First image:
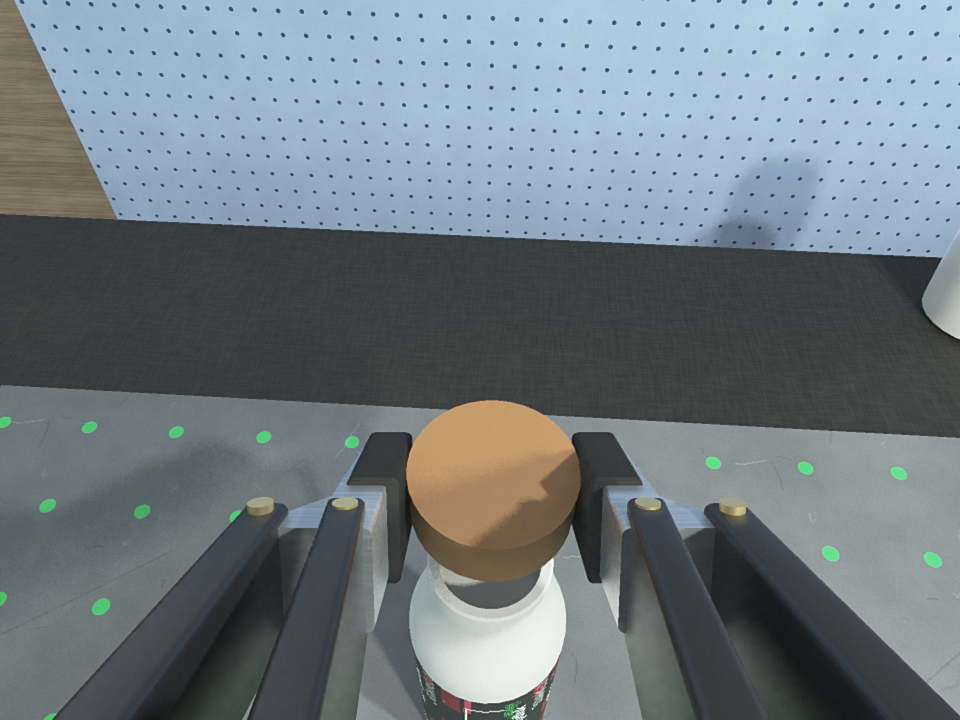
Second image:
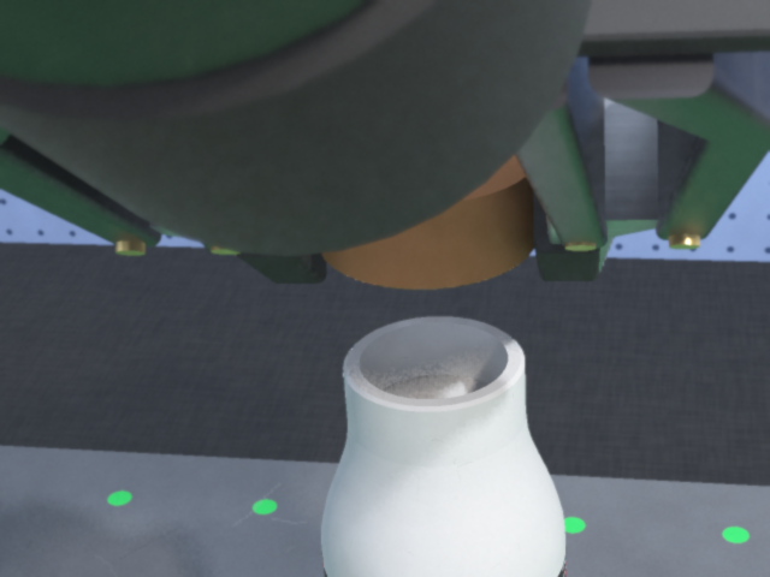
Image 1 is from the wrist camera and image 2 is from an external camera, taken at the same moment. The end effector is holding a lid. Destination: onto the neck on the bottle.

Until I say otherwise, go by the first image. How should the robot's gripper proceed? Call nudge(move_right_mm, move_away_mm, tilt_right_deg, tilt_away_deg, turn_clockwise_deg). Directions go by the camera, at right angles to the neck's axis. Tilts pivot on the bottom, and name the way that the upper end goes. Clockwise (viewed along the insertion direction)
nudge(0.2, -2.4, 0, 0, 0)
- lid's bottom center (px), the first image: x=491, y=504
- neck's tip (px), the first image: x=490, y=557
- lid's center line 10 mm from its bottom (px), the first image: x=492, y=482
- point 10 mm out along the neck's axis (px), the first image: x=490, y=540
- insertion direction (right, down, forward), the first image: [-0.01, 0.66, 0.75]
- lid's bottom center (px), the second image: x=428, y=238
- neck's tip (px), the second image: x=433, y=359
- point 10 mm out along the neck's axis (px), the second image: x=430, y=311
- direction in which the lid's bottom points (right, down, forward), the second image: [0.05, 0.88, 0.47]
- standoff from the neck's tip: 23.5 mm
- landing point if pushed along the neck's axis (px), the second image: x=434, y=352
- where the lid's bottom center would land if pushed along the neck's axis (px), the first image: x=489, y=549
